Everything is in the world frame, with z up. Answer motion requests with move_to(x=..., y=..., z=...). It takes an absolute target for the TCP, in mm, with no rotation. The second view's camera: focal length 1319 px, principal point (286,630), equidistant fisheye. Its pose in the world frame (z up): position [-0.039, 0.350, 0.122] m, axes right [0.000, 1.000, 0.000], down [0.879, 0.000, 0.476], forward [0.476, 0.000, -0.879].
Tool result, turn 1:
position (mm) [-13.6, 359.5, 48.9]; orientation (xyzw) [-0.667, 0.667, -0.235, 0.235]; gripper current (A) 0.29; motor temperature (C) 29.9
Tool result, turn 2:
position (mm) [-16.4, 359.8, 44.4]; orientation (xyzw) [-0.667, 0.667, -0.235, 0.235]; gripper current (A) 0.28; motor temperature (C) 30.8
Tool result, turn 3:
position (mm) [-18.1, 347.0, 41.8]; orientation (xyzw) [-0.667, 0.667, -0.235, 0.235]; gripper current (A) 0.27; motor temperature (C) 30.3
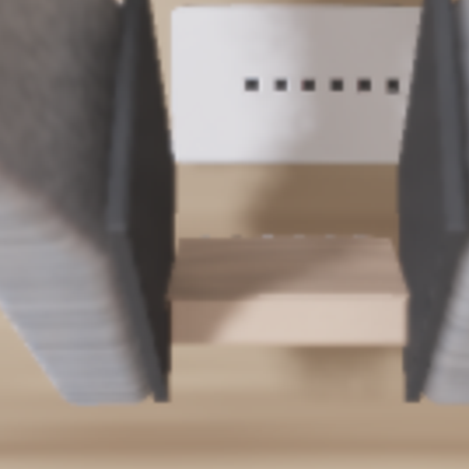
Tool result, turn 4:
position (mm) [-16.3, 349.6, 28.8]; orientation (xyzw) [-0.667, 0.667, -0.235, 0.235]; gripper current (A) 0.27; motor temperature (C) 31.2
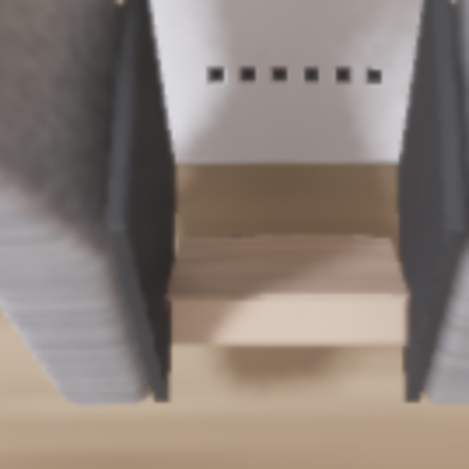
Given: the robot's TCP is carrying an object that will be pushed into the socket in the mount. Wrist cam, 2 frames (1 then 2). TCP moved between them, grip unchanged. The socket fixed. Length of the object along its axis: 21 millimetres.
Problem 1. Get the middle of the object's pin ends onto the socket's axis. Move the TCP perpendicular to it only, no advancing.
move_to(x=-29.7, y=350.6, z=28.8)
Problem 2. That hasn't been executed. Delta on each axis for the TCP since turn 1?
[-2.7, -9.9, -20.1]
